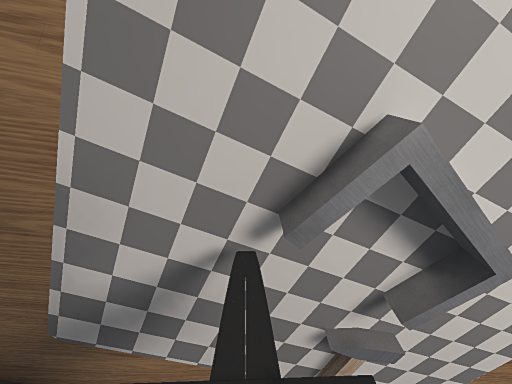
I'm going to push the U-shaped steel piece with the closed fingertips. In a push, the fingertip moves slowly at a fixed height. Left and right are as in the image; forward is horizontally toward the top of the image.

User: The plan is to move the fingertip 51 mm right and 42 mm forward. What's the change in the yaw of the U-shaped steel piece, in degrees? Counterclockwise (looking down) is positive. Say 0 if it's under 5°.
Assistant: -15

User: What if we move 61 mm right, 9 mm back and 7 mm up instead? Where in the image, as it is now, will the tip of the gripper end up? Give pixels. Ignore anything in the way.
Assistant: (329, 266)

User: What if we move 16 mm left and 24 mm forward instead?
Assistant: (221, 227)

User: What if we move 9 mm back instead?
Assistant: (246, 262)

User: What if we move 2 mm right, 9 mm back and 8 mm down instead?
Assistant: (248, 254)
